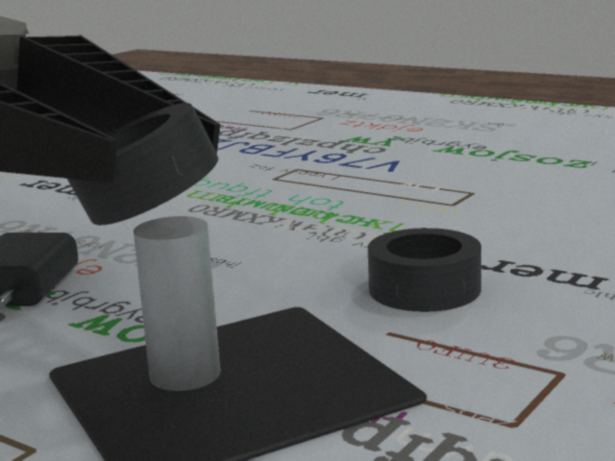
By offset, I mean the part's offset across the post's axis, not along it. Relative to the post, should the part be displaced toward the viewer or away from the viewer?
Toward the viewer
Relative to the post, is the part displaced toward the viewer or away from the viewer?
Away from the viewer
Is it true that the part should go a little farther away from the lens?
No
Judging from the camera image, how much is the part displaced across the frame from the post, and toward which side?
3.9 mm toward the left
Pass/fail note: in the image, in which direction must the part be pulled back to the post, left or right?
Right
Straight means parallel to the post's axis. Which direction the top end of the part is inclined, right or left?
It is inclined to the left.
